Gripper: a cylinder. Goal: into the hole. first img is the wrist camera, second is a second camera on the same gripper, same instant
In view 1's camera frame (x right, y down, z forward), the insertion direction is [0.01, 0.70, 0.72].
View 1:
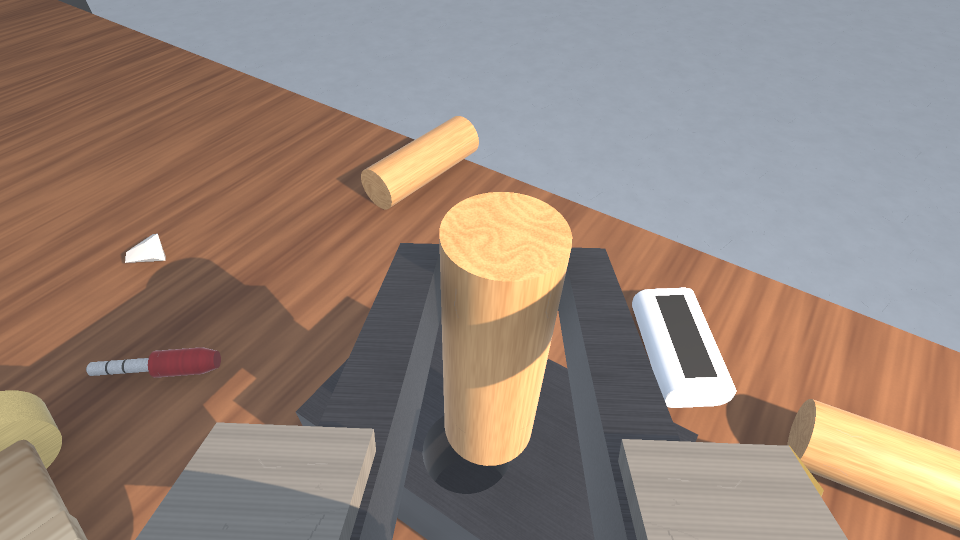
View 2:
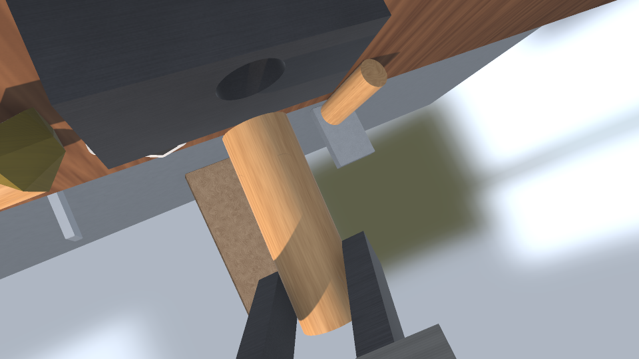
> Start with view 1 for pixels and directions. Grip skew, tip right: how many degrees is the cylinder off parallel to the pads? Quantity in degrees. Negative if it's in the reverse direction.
-2
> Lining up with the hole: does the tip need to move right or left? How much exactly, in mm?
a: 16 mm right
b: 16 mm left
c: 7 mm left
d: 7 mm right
c
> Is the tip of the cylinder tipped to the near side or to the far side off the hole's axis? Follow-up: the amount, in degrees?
0 degrees
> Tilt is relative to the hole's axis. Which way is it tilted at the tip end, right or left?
left
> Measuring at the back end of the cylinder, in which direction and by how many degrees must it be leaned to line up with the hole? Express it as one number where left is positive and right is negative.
+2°
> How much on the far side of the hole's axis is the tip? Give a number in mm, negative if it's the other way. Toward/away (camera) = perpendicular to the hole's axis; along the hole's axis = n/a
0
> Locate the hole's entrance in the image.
(467, 449)
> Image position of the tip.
(488, 423)
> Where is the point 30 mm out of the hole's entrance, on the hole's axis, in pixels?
(464, 403)
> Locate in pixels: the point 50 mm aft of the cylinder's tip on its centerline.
(497, 326)
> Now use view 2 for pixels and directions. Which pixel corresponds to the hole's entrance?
(251, 80)
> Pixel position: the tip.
(255, 128)
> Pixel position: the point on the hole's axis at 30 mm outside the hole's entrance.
(283, 145)
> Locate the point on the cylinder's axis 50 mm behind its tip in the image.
(303, 241)
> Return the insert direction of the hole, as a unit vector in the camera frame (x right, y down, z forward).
[-0.44, -0.90, 0.07]
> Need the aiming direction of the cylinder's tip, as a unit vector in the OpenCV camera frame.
[-0.40, -0.91, 0.07]
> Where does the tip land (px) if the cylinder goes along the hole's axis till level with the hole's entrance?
(236, 89)
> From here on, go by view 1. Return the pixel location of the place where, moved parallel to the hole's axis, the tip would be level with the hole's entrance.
(488, 449)
